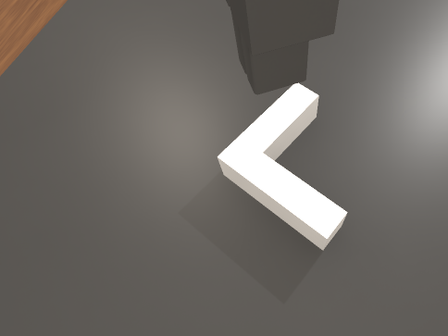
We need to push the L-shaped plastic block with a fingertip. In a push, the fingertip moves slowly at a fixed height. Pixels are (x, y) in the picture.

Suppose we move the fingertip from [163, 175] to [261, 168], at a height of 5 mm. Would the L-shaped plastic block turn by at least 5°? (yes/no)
no
